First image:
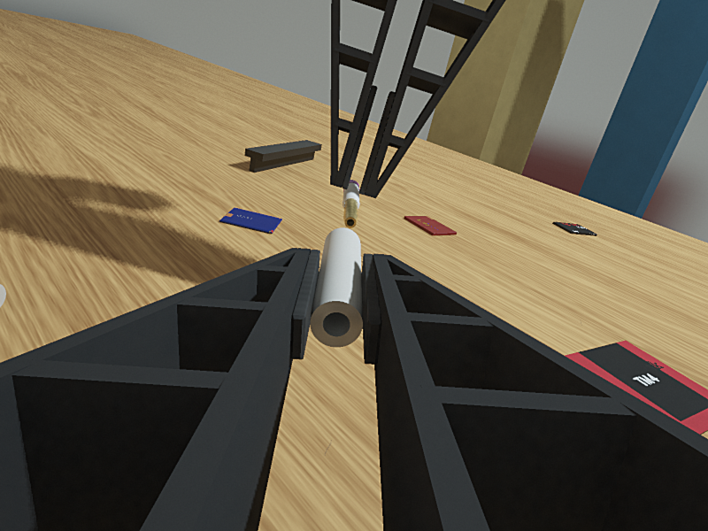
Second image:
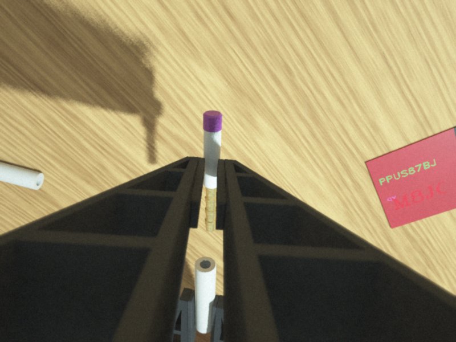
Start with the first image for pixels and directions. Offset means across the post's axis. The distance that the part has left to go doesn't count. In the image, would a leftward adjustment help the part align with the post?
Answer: No
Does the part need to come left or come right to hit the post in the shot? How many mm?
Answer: Right, 2.1 mm
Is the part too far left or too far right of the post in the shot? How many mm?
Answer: Left, 2.1 mm
